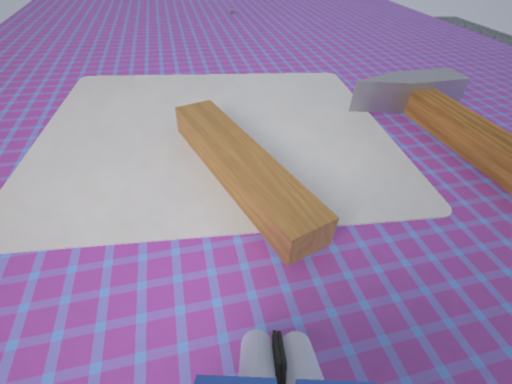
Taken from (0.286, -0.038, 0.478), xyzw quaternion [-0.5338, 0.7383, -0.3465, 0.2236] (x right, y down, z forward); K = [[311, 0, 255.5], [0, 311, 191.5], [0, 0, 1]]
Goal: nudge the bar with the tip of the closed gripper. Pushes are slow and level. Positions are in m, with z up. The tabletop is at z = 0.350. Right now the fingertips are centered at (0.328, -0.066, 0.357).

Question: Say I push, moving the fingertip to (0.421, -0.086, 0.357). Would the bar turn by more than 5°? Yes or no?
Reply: Yes

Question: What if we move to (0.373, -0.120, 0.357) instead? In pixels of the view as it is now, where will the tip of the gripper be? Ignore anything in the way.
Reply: (339, 229)

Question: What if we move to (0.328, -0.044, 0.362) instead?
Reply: (219, 360)

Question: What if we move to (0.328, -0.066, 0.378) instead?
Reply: (281, 319)
